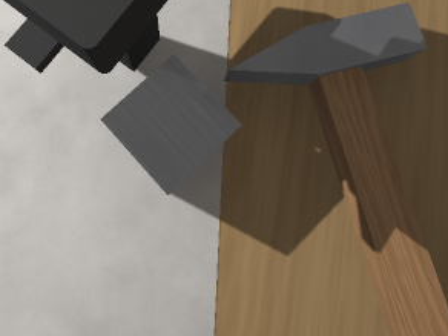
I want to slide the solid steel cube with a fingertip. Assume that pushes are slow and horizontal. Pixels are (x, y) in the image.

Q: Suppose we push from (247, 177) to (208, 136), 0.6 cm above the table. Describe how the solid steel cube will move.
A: It slides, and turns counterclockwise by about 15° (seen from above).
